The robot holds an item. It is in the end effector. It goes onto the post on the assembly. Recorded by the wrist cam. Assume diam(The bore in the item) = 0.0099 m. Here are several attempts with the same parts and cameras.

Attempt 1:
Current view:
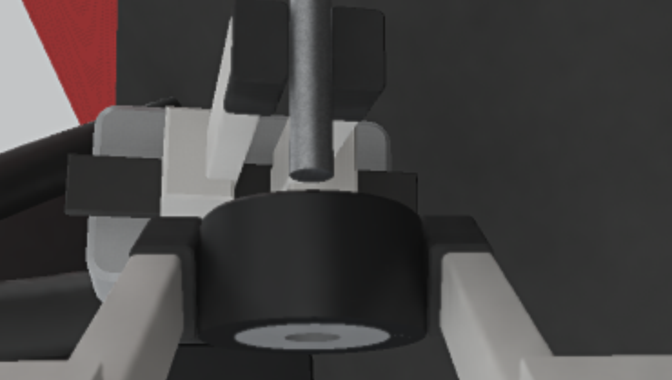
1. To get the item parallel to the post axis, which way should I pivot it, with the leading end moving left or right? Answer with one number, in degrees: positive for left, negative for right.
0
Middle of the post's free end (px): (311, 175)
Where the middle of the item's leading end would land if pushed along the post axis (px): (311, 175)

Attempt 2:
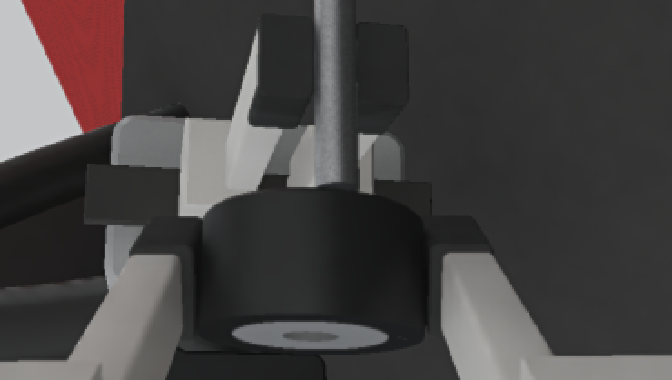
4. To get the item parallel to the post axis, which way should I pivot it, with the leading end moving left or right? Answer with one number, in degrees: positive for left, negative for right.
+2
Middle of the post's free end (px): (337, 189)
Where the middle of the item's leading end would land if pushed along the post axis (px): (313, 183)

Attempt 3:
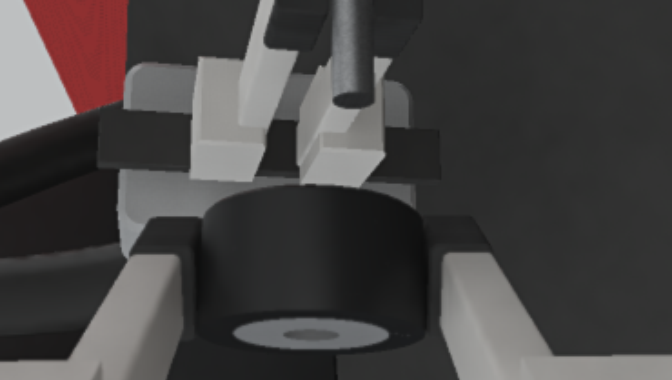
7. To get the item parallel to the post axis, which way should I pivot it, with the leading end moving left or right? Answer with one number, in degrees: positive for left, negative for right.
+1
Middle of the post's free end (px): (353, 100)
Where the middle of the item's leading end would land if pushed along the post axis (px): (312, 98)

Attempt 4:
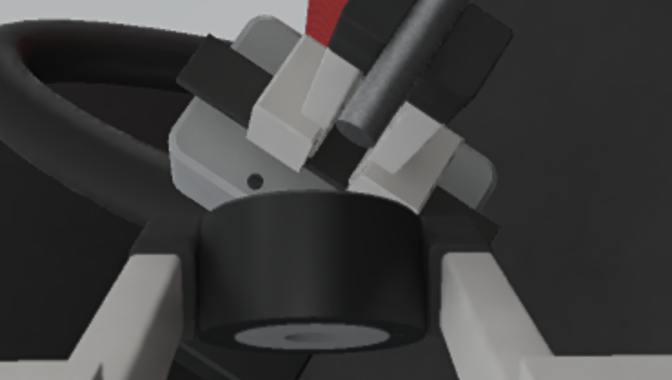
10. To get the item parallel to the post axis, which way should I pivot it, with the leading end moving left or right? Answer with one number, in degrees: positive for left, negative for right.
-32
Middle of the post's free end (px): (355, 134)
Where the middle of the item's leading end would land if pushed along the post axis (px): (360, 148)

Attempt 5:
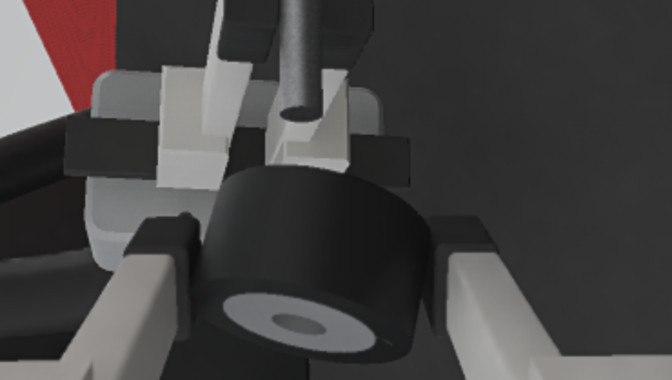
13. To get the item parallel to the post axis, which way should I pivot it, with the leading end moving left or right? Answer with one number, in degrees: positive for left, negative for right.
+13
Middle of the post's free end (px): (301, 114)
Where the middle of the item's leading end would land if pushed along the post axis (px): (324, 111)

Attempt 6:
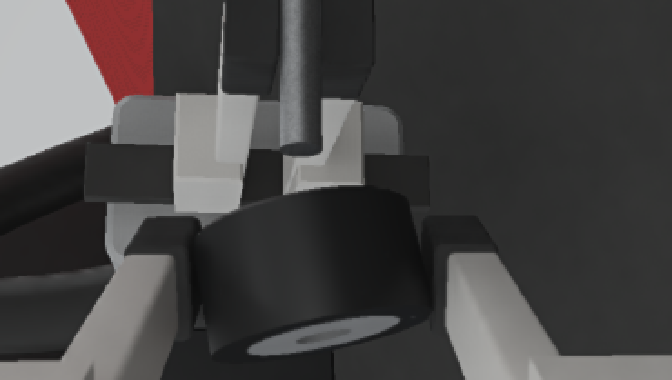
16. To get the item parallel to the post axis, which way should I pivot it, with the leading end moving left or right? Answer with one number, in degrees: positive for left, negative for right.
-11
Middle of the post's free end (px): (301, 149)
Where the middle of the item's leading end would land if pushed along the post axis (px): (300, 143)

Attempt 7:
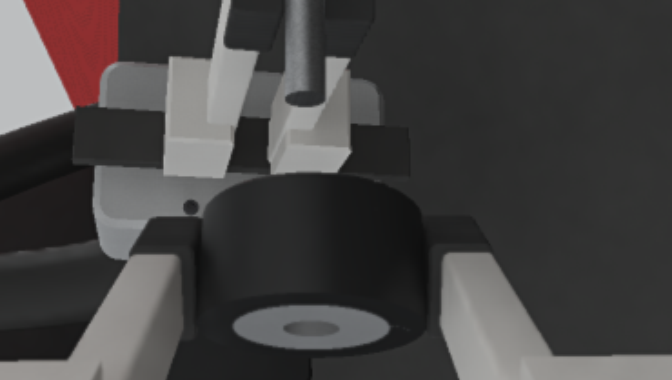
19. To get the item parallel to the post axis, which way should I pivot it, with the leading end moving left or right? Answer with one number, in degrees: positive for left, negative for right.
+1
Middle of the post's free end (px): (305, 99)
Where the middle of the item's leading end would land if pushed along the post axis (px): (312, 82)

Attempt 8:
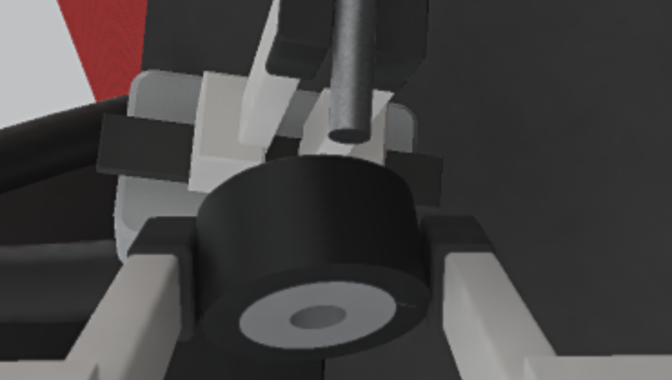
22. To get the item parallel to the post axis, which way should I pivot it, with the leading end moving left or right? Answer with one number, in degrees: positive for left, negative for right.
-10
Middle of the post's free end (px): (349, 136)
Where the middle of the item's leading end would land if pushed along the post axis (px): (310, 131)
